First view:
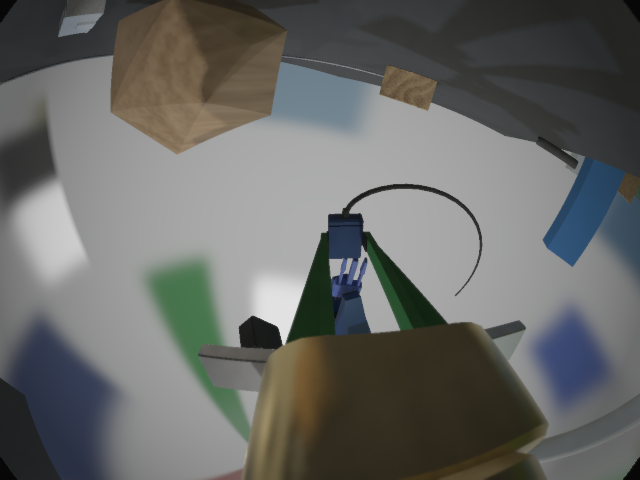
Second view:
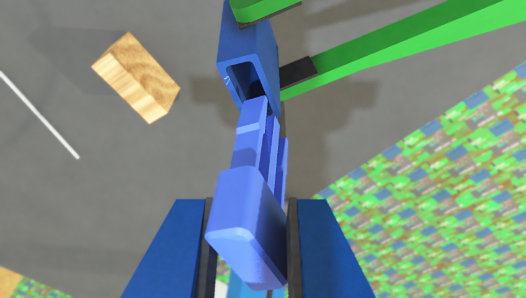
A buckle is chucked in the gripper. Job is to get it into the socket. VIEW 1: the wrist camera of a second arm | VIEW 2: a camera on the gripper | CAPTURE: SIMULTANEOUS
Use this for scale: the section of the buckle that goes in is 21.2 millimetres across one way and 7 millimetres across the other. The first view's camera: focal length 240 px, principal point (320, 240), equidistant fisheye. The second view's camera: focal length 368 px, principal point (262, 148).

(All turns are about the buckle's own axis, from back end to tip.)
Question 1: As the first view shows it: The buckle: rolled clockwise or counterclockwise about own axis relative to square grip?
clockwise

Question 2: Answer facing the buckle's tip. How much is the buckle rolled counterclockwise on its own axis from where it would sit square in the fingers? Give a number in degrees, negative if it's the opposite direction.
-22.7
